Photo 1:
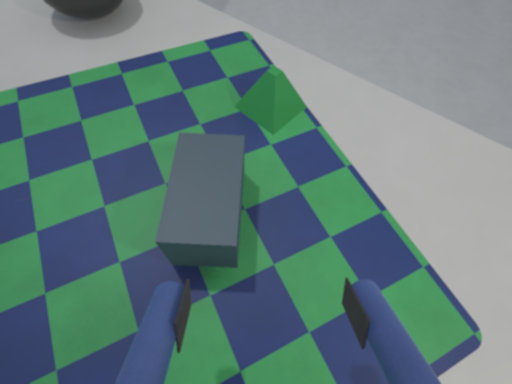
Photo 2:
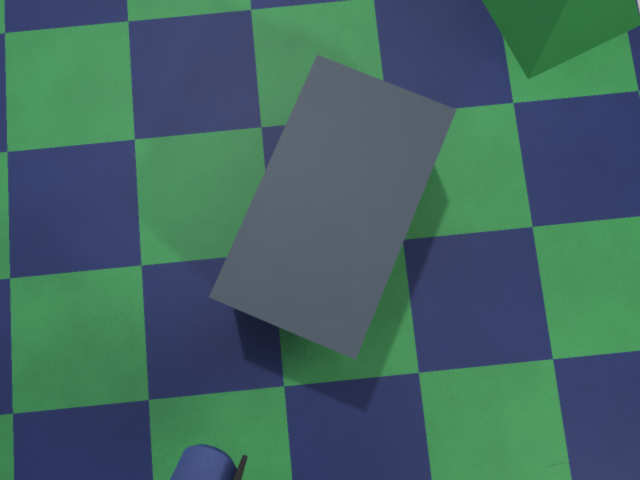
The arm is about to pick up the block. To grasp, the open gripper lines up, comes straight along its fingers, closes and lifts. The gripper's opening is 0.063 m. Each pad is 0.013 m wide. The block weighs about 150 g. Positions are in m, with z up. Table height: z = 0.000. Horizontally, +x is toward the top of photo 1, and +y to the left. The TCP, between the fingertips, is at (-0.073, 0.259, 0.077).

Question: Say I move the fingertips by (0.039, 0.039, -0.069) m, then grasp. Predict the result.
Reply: It's held firmly, and lifts cleanly.
